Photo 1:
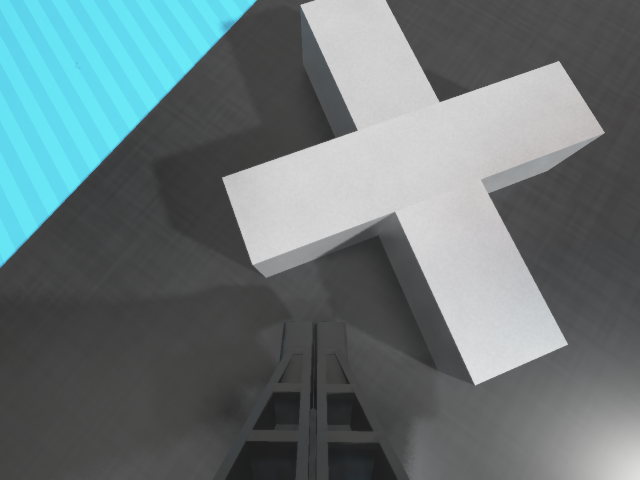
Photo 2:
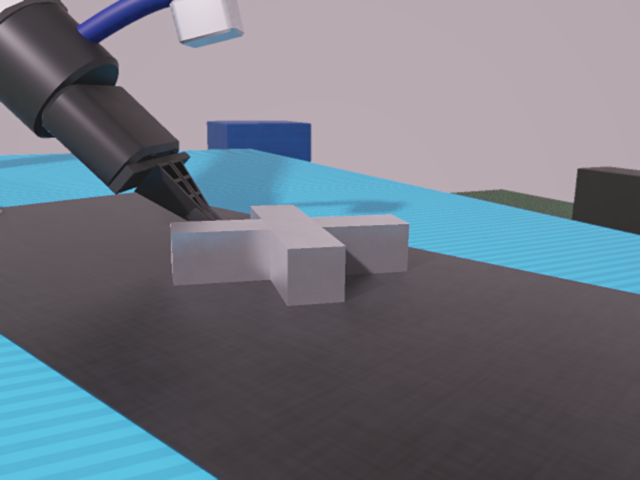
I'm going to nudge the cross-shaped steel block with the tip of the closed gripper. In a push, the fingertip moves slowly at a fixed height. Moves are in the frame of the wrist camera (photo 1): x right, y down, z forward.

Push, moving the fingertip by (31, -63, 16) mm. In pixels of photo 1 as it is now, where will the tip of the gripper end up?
(406, 137)

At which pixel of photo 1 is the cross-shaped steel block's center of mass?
(406, 173)

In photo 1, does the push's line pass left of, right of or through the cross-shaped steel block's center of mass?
Left of it

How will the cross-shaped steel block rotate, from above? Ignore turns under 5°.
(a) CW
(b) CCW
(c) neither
a
